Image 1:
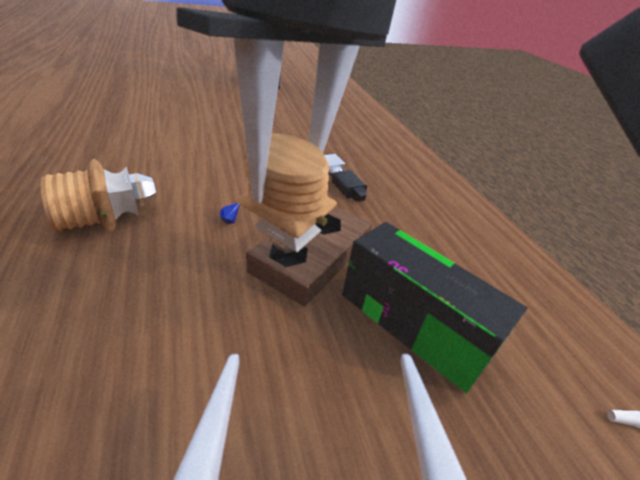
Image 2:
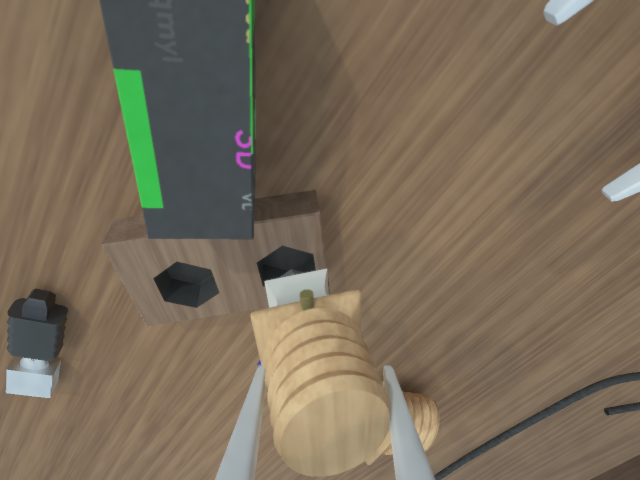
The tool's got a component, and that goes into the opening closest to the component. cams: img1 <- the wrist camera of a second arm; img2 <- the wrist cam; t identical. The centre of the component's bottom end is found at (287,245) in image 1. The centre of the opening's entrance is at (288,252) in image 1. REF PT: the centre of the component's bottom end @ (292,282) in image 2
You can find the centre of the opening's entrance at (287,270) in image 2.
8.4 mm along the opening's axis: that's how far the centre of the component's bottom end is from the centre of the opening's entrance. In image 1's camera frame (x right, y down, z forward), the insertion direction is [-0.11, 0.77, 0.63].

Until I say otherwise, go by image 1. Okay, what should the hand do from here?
Swing the component's rear end 4 degrees right and 6 degrees away from the camera, pivoting on its leading end. Turn it 3 degrees counterclockwise, as seen from its rear end. Move the component 1.8 mm away from the camera. Then guide it straight in.
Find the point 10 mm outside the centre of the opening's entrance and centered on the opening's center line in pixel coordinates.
(289,241)
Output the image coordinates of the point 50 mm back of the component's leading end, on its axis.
(286,184)
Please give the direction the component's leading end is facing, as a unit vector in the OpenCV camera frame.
[-0.04, 0.70, 0.71]
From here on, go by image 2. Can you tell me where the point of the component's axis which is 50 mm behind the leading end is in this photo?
(320,379)
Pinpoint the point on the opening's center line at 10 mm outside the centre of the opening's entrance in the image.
(288,285)
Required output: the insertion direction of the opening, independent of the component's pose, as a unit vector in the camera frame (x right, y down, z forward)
[-0.12, -0.61, 0.79]
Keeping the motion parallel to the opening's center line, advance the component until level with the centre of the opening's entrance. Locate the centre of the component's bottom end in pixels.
(291,269)
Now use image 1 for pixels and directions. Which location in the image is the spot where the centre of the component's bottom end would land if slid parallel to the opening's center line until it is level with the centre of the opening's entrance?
(287,254)
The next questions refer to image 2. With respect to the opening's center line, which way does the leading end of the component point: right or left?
left
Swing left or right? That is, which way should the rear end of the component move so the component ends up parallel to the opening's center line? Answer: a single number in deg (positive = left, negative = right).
7
